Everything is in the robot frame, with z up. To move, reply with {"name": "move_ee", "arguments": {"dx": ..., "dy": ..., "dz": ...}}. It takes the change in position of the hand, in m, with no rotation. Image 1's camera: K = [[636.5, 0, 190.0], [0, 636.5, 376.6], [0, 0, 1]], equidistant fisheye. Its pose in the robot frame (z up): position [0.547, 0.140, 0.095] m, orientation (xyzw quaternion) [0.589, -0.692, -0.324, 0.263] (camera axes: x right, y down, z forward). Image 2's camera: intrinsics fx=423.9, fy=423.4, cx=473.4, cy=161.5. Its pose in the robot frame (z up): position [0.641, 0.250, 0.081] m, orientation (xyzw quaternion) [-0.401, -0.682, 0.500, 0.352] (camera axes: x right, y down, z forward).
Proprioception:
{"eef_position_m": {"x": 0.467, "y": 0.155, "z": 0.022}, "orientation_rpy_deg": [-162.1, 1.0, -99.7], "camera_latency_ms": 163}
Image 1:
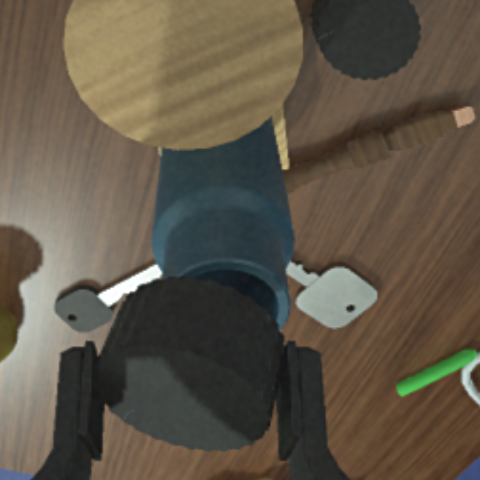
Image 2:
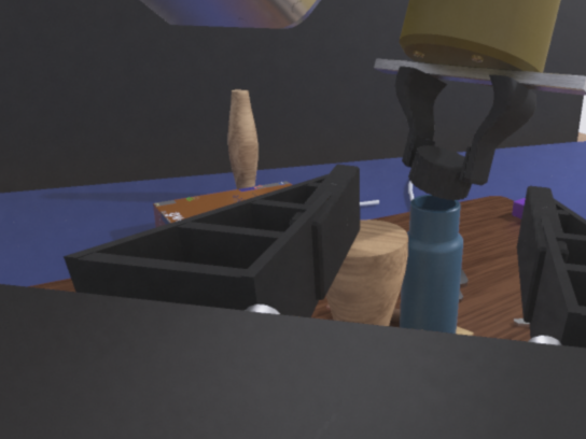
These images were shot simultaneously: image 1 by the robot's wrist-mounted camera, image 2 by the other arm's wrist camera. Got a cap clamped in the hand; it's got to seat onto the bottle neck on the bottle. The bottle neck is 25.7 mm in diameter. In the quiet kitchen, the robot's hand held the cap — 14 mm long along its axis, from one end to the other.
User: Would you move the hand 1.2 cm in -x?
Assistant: {"name": "move_ee", "arguments": {"dx": -0.012, "dy": 0.000, "dz": 0.000}}
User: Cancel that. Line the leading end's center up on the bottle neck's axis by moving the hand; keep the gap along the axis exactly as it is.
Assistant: {"name": "move_ee", "arguments": {"dx": -0.005, "dy": -0.004, "dz": 0.000}}
